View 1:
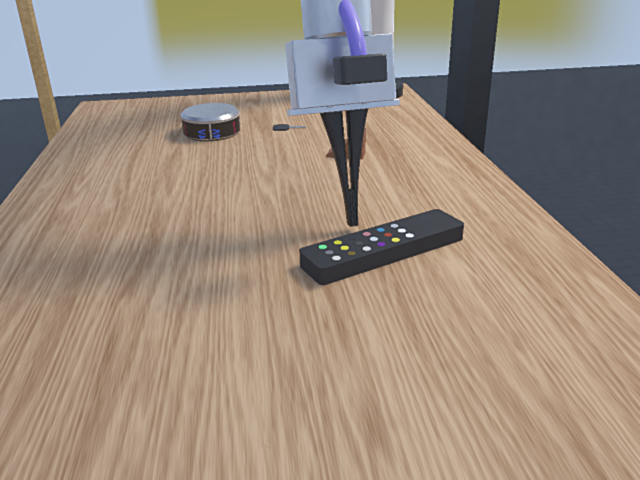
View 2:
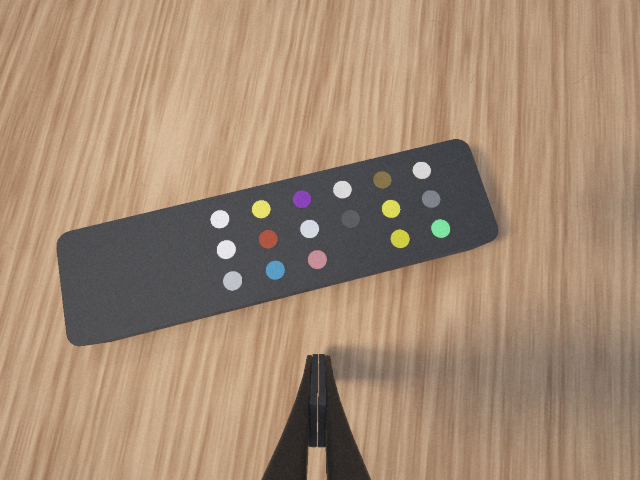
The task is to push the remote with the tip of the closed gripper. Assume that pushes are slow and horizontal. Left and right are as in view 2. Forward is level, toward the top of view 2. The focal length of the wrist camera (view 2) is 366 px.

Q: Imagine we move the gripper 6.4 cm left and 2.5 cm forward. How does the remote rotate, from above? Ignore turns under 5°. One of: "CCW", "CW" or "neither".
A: CW

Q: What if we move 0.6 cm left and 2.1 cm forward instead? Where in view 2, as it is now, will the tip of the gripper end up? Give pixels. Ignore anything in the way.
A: (302, 313)

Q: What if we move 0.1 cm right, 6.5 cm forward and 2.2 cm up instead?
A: (322, 186)

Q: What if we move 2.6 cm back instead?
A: (318, 445)
